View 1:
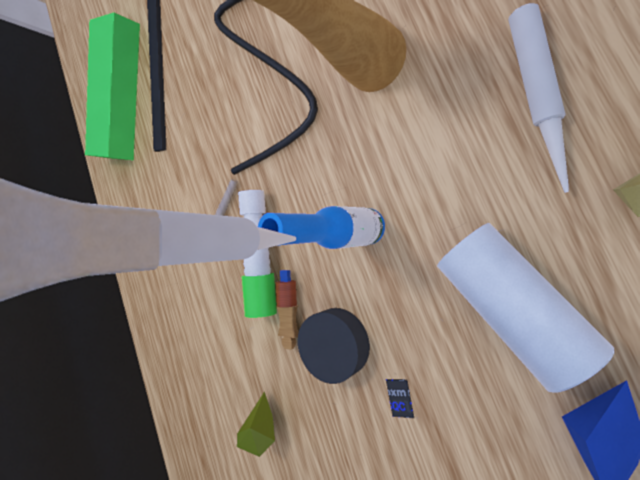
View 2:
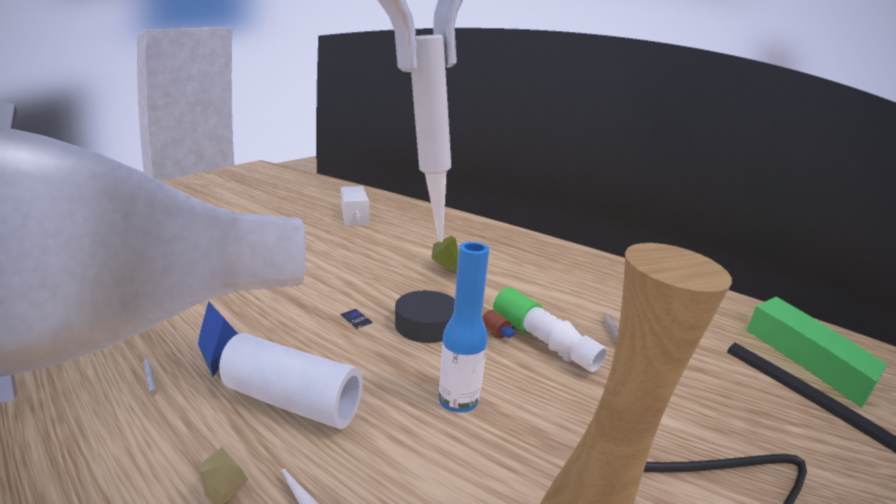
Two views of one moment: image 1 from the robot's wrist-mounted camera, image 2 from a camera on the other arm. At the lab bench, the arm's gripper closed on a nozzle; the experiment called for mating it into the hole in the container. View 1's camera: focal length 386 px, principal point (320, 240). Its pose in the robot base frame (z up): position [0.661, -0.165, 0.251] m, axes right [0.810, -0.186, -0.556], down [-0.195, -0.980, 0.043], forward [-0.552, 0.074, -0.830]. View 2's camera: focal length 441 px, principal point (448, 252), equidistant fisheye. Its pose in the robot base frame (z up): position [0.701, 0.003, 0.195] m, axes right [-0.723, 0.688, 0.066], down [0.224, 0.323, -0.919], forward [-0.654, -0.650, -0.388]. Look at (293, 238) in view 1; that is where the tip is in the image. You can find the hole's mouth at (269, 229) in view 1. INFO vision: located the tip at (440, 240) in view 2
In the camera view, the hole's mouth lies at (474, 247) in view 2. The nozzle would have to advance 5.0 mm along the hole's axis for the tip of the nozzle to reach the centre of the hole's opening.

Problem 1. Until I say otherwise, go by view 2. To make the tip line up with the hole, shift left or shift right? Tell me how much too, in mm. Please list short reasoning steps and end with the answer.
Tip at (440, 240), hole at (474, 247)
Gap along the axis ≈ 5.0 mm
Pushed straight in, it lands at (440, 249)
Its miss has a component of 33.7 px left
Scale that way ≈ 1.9 px/mm
Offset = 33.7 / 1.9 = 17.7 mm
=> 17.7 mm right

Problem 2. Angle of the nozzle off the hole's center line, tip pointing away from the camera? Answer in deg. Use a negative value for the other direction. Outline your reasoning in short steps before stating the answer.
If it were straight, the nozzle would be seen about 69° from end-on
It's seen about 61° from end-on
Its rear end leans 69 - 61 = 8° toward the camera, so its tip points away from the camera
=> +8

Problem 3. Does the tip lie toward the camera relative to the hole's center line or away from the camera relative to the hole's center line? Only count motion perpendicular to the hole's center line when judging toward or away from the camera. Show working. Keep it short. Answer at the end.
View 2: tip at (440, 240), hole at (474, 247)
View 1: tip at (293, 238), hole at (269, 229)
Let g be the gap along the axis, d the offset away from view 2's camera, and s the offset to the right in view 2
s ≈ -17.8 mm
In view 2 it looks 1.7 mm out along the axis: 0.93 g + 0.37 d + 0.02 s = 1.7
In view 1 it looks 4.5 mm across the axis (down is positive): 0.81 d - 0.58 s = 4.5
Solving: g = 5.1 mm, d = -7.2 mm
=> Toward

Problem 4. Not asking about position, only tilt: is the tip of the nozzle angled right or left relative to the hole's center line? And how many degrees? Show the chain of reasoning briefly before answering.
Tip at (440, 240)
50 mm back along its center line: (433, 147)
If it were straight, that would be at (447, 144)
The difference has a component of 12.3 px left
At about 2.11 px/mm, that's 12.3 / 2.11 = 5.8 mm
Its rear end leans asin(5.8 / 50) = 7° that way, so its tip points right
=> 7° right

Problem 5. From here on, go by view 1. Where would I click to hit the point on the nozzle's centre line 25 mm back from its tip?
(264, 238)

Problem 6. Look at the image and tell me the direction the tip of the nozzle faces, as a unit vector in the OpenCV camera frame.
[0.40, 0.00, 0.91]

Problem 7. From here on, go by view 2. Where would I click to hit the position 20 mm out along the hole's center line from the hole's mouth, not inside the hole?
(477, 211)

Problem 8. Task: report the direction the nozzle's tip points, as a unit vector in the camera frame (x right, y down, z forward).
[0.06, 0.86, 0.50]

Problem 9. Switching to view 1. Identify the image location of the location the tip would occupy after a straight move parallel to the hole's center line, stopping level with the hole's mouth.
(300, 238)

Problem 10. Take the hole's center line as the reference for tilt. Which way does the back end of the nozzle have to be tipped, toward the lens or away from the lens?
Away from the lens
